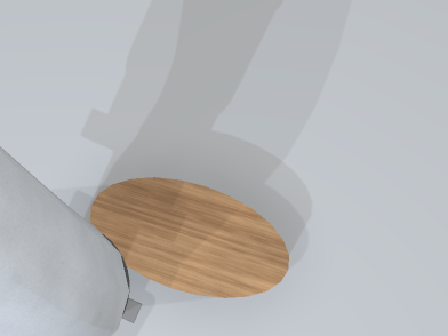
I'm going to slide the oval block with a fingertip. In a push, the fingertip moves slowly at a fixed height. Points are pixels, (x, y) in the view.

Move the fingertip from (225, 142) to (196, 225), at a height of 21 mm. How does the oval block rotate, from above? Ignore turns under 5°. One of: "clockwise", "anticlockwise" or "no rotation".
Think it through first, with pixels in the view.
In the view, it goes mostly down.
The center of mass is at (188, 237).
The push's line passes through the center of mass.
Pushing down, through the center of mass, slides it with almost no turn.
Answer: no rotation
